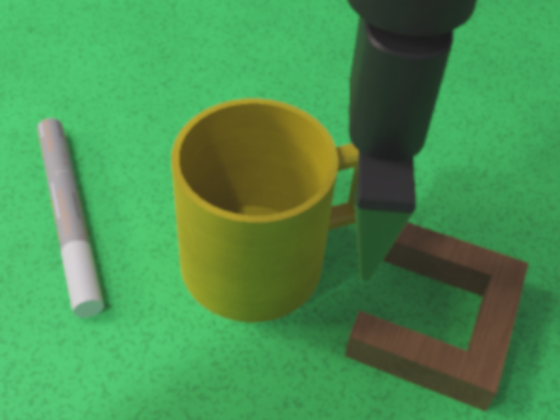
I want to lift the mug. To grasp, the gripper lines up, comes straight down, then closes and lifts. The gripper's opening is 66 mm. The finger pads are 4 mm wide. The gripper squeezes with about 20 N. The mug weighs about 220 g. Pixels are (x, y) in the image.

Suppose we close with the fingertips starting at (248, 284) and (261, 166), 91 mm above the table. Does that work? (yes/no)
no
